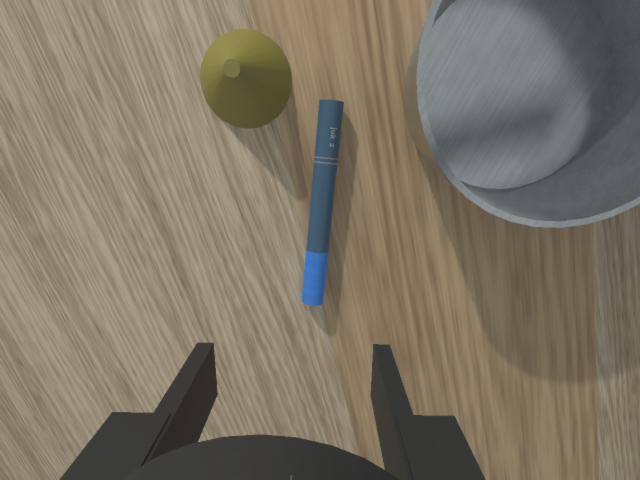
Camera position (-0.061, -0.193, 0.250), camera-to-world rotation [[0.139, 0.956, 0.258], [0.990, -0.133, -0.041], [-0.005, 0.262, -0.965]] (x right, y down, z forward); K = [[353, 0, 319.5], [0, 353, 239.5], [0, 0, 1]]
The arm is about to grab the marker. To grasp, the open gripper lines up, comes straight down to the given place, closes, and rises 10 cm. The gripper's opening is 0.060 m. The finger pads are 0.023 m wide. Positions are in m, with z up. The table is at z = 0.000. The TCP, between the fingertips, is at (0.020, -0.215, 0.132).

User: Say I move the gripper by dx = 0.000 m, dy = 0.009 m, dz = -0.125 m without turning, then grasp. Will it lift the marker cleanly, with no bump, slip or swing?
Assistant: Yes.
